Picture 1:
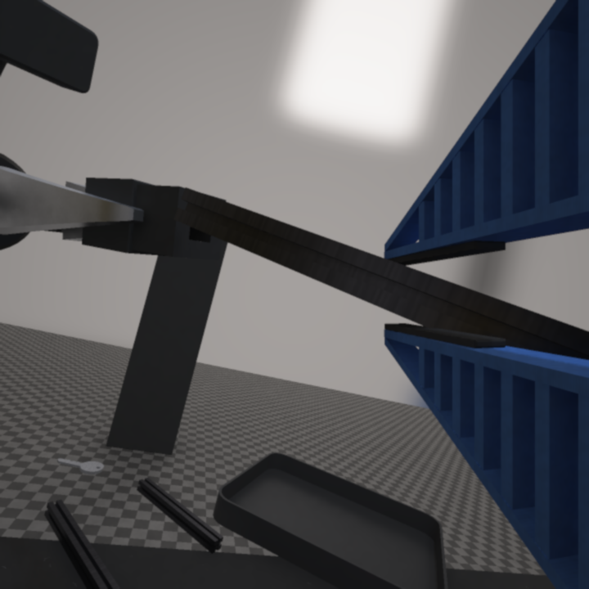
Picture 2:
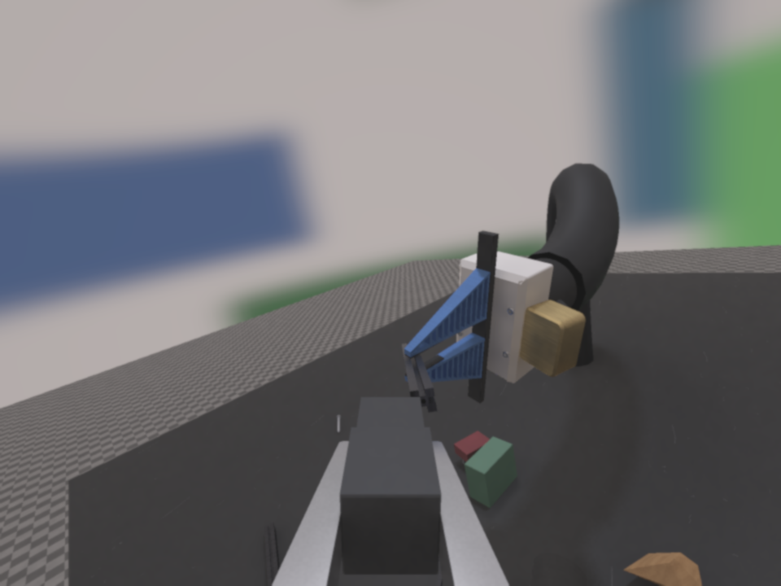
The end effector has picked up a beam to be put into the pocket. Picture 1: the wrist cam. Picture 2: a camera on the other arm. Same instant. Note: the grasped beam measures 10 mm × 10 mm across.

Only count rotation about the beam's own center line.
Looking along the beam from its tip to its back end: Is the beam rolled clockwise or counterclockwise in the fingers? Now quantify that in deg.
Counterclockwise, 6.9°
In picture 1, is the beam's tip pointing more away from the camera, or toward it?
Away
